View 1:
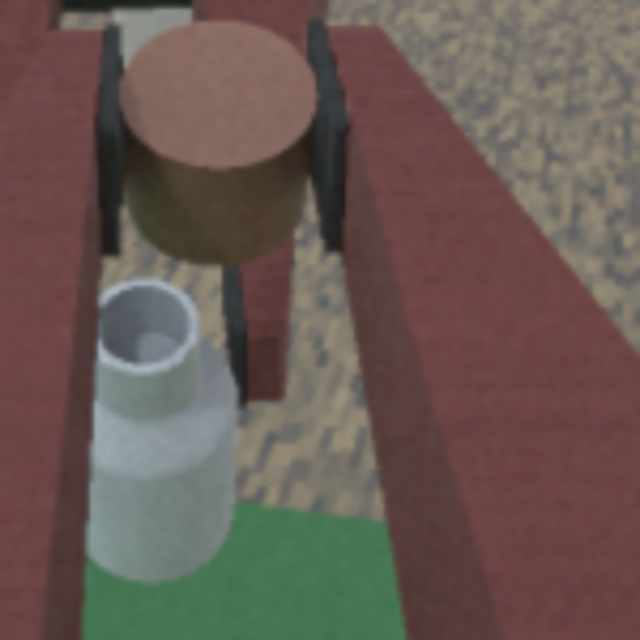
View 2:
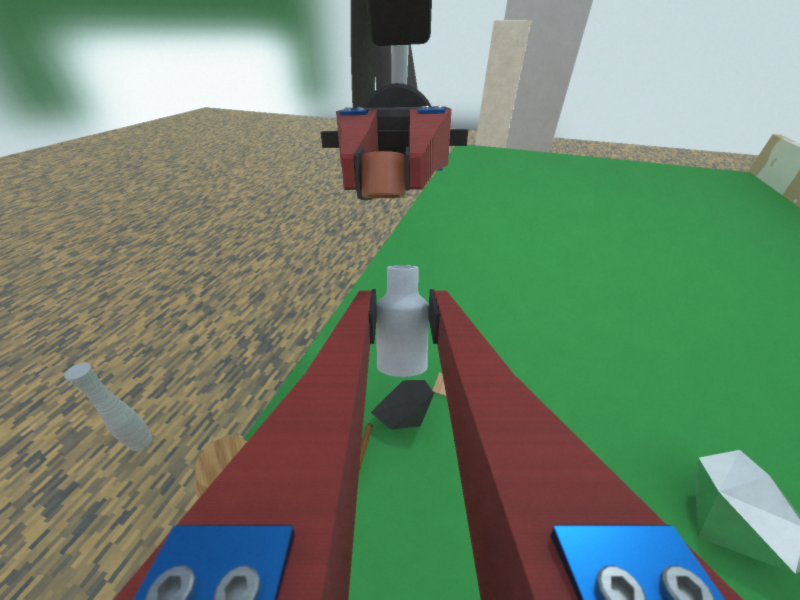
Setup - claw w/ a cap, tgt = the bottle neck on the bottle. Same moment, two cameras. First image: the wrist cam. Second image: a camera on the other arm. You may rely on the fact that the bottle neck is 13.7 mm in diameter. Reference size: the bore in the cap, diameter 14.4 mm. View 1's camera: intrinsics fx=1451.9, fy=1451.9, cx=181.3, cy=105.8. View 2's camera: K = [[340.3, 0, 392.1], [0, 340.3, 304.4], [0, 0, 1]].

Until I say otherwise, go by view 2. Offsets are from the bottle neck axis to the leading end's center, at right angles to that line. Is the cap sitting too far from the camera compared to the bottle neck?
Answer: Yes

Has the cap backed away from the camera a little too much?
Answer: Yes
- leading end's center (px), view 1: (215, 194)
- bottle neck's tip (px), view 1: (143, 324)
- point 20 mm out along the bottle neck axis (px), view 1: (137, 222)
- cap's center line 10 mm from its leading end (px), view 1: (217, 131)
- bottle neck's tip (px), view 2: (402, 267)
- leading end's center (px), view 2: (383, 196)
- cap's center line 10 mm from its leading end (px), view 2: (383, 171)
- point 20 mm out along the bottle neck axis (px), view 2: (403, 219)
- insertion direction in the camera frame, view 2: [0.00, 0.98, 0.22]
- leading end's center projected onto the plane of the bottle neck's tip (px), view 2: (384, 265)
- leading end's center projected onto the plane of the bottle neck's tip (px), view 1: (213, 351)
